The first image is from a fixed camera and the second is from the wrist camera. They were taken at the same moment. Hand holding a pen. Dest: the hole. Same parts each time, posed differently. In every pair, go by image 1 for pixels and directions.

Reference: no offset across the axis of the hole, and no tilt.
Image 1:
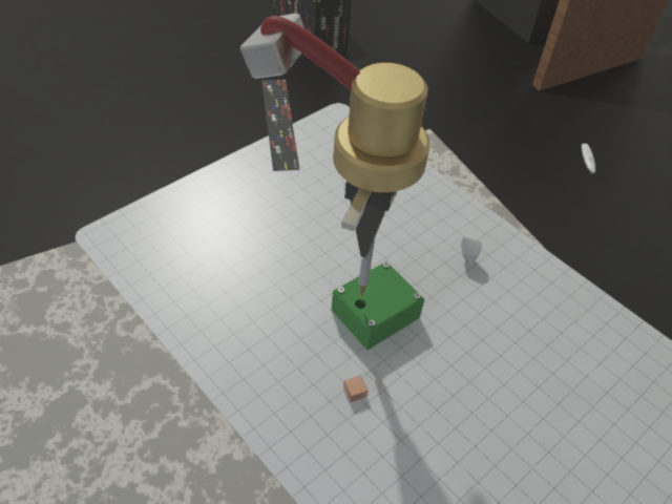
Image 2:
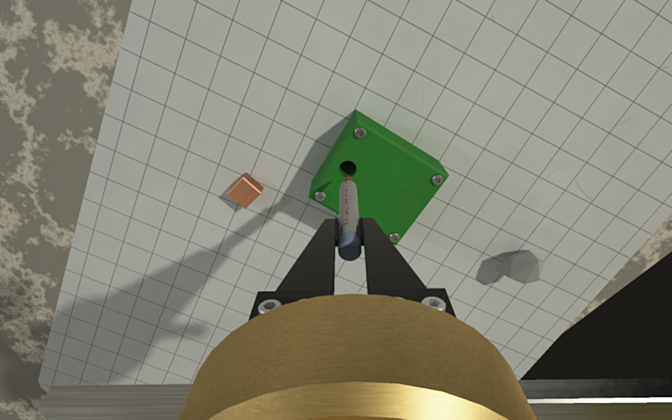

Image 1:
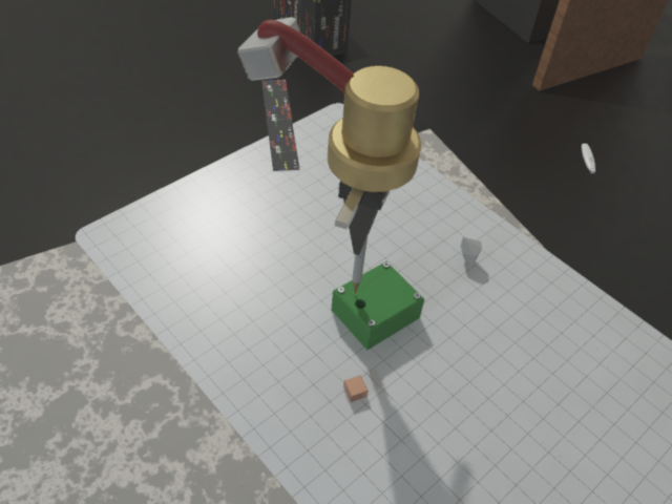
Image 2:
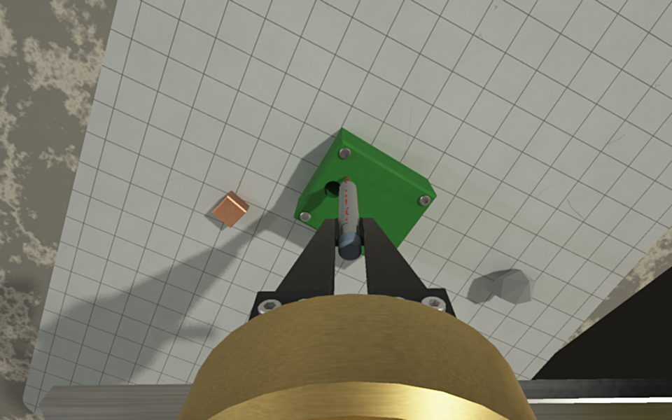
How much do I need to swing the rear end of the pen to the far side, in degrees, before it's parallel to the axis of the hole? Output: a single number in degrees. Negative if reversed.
0
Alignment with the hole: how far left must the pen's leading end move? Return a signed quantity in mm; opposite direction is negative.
-6.3
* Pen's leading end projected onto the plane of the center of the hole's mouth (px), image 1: (354, 294)
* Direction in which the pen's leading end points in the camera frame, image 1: [-0.06, 0.66, 0.75]

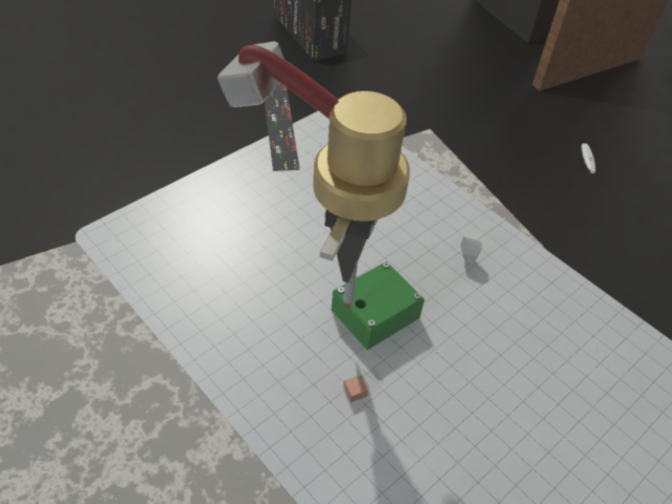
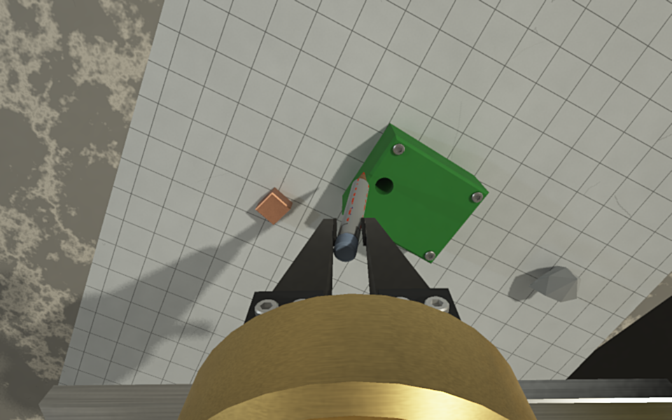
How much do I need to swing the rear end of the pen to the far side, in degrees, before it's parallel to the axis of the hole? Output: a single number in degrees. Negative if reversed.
7
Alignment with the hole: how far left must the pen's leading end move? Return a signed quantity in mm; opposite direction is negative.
-10.9
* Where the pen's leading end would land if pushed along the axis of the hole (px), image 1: (347, 310)
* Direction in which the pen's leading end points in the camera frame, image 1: [-0.04, 0.56, 0.83]

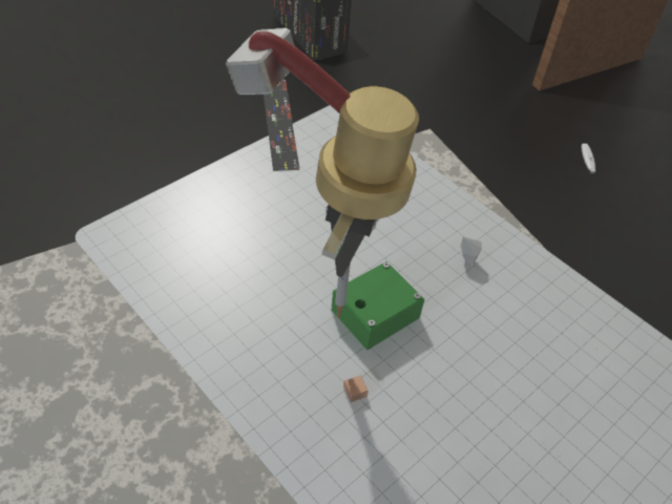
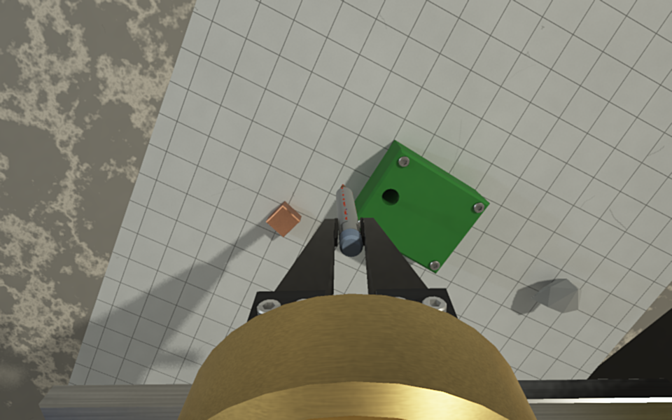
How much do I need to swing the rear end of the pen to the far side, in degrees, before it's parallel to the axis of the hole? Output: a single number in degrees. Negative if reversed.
-2
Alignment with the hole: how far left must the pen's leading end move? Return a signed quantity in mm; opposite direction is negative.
-18.0
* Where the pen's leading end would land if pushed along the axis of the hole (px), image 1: (338, 323)
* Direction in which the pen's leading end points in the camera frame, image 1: [-0.07, 0.68, 0.73]
